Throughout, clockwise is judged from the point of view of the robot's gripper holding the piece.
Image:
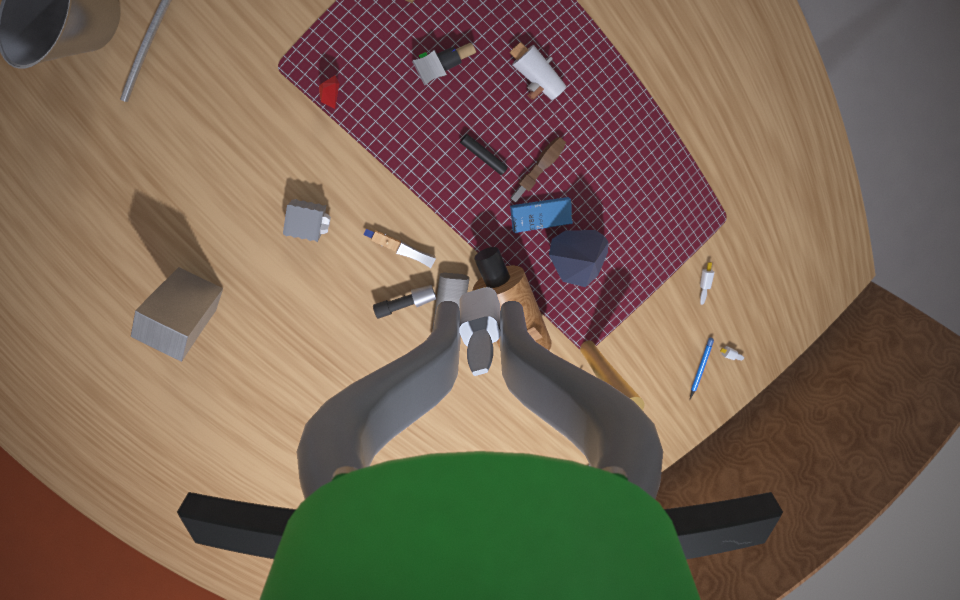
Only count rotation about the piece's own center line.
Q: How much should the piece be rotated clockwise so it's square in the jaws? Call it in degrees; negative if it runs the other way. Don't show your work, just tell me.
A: +18

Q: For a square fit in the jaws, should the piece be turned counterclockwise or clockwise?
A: Clockwise
